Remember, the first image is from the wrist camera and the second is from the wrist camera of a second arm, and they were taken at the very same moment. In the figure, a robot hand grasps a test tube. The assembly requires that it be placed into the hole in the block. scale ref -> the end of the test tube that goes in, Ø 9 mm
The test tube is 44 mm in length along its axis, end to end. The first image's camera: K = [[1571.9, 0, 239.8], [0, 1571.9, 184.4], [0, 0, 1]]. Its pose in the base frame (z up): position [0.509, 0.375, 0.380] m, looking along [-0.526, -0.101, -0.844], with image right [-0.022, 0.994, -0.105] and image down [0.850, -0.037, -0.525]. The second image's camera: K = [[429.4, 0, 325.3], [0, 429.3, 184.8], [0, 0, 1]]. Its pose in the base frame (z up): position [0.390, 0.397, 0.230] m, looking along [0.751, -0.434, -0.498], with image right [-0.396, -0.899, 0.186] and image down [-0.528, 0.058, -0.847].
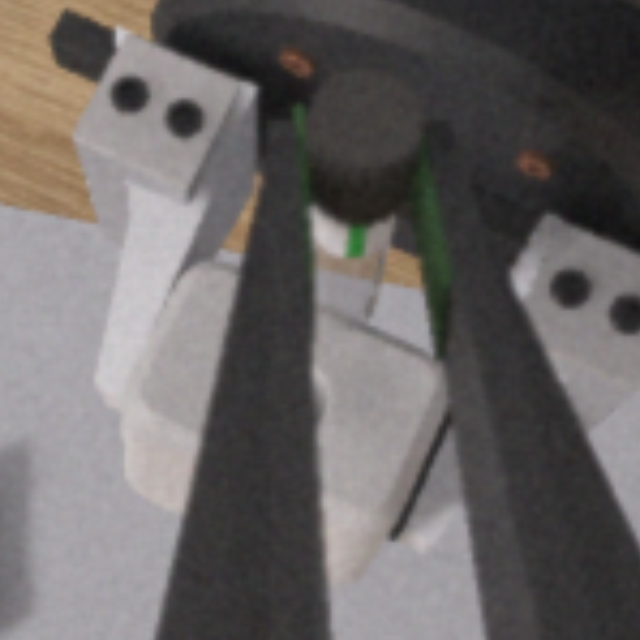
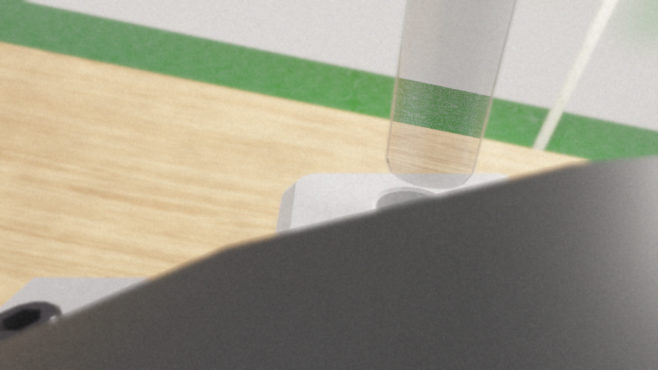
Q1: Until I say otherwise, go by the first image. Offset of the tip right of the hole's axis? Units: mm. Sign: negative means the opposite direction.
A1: 2.7

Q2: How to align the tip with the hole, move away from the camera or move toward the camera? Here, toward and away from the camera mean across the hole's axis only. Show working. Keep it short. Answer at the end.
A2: The first image: tip at [340, 299], hole at [290, 396]
The second image: tip at [427, 169], hole at [410, 205]
Let g be the gap along the axis, d the offset away from the first image's camera, and s the offset to the right in the first image
s ≈ 2.7 mm
In the first image it looks 12.9 mm out along the axis: 0.33 g + 0.94 d - 0.02 s = 12.9
In the second image it looks 3.9 mm out along the axis: 0.85 g - 0.48 d - 0.2 s = 3.9
Solving: g = 10.9 mm, d = 10.0 mm
Answer: Toward

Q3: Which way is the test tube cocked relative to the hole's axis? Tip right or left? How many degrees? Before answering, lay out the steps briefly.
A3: Tip at [340, 299]
30 mm back along its center line: [356, 186]
If it were straight, that would be at [373, 189]
The difference has a component of 17.0 px left
At about 9.62 px/mm, that's 17.0 / 9.62 = 1.8 mm
Its tail end leans asin(1.8 / 30) = 3° that way, so its tip points right
Answer: Right, 3°

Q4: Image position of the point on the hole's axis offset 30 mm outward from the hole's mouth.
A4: [313, 306]

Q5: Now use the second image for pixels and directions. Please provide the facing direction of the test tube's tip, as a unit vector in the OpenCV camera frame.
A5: [-0.06, 0.88, 0.48]

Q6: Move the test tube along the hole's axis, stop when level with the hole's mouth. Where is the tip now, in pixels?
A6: [416, 253]

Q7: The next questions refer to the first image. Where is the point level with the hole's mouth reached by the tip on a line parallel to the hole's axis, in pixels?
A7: [330, 331]

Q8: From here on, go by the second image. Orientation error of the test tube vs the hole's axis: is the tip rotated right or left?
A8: Left

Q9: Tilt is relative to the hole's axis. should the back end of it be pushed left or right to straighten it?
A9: left
